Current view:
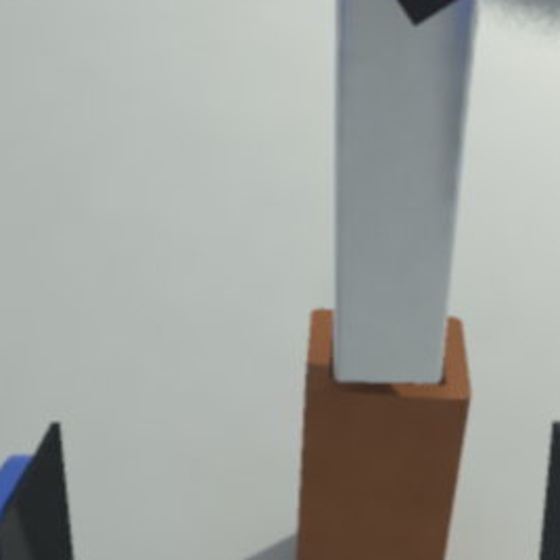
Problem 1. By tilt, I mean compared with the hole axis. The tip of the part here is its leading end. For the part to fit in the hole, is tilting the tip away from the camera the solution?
No

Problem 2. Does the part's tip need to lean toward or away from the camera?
It needs to lean toward the camera.

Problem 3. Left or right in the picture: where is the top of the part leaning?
Left

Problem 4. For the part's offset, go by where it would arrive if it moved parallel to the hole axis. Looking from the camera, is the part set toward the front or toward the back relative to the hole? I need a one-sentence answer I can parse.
It is set toward the front.

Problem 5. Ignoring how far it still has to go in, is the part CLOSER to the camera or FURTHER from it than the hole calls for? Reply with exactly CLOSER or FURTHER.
CLOSER
